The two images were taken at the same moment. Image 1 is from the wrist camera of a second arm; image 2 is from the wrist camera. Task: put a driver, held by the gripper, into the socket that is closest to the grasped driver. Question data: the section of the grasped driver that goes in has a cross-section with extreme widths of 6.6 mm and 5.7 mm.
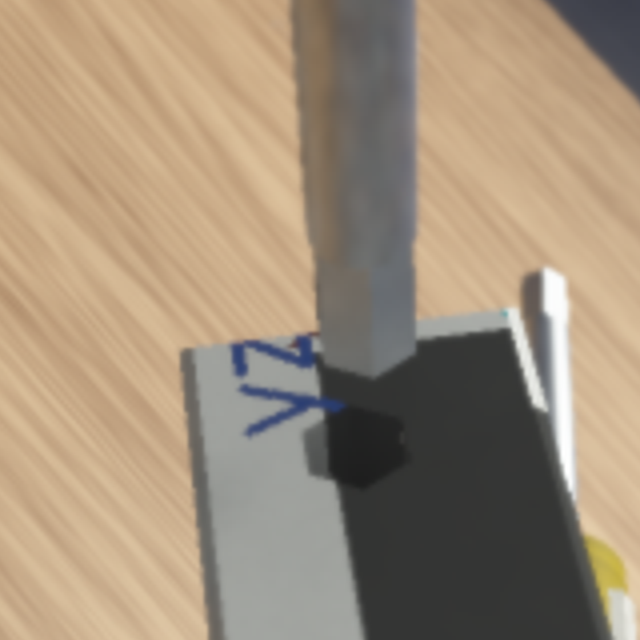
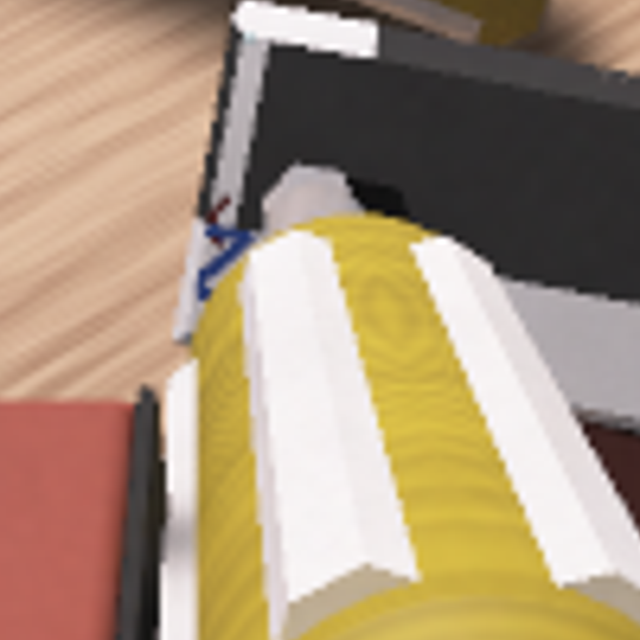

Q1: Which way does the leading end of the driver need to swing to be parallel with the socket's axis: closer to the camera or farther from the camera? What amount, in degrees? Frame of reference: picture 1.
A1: Closer, 4°

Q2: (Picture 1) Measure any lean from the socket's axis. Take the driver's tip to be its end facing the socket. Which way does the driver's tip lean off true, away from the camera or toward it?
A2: Away

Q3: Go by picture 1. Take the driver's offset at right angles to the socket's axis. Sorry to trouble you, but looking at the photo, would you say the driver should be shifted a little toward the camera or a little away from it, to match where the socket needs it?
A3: toward
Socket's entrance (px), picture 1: (355, 446)
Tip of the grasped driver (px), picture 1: (366, 343)
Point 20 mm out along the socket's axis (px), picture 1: (339, 198)
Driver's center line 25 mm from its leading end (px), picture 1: (354, 23)
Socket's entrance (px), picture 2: (365, 228)
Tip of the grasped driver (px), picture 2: (310, 208)
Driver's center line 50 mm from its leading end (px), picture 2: (348, 361)
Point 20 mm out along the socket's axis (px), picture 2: (358, 277)
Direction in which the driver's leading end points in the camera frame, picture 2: [-0.07, -0.02, 1.00]
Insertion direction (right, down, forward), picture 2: [0.01, -0.01, 1.00]
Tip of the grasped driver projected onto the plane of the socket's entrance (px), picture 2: (313, 198)
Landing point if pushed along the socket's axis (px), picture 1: (369, 399)

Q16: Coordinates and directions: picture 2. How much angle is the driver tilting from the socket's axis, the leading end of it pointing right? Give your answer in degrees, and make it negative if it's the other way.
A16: -4

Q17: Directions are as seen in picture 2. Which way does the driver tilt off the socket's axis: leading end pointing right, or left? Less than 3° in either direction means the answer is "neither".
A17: Left
